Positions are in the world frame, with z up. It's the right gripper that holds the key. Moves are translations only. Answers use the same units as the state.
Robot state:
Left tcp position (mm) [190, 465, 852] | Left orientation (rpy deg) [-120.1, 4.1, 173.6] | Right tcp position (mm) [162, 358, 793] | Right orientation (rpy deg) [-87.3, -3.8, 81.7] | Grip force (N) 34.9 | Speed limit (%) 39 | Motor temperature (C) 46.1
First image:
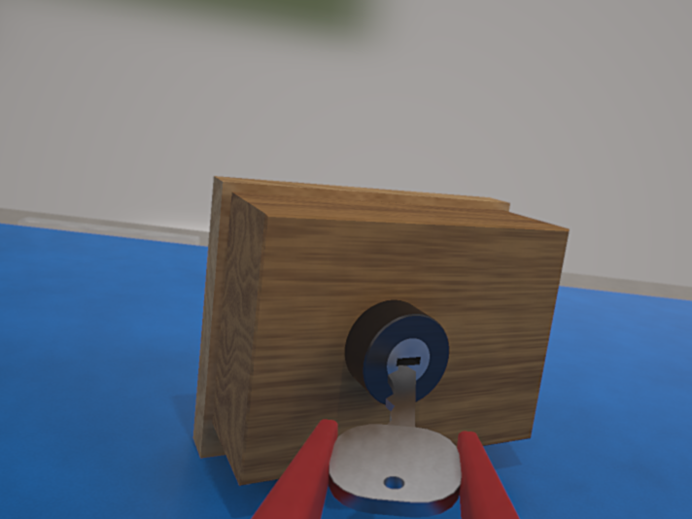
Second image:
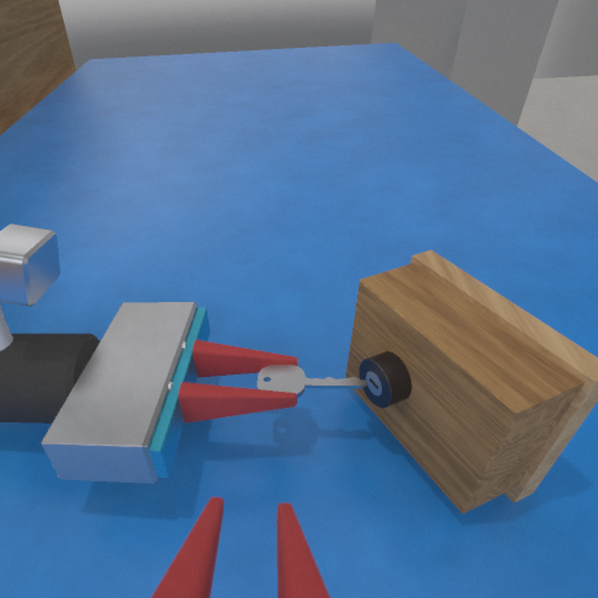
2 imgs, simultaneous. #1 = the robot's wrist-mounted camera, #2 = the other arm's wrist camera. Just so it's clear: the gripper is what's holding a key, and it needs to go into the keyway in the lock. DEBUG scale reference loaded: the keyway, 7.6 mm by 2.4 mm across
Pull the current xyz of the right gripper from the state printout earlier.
[162, 358, 793]
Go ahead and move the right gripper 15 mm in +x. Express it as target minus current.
[15, 0, 0]
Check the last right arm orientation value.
[-87.3, -3.8, 81.7]
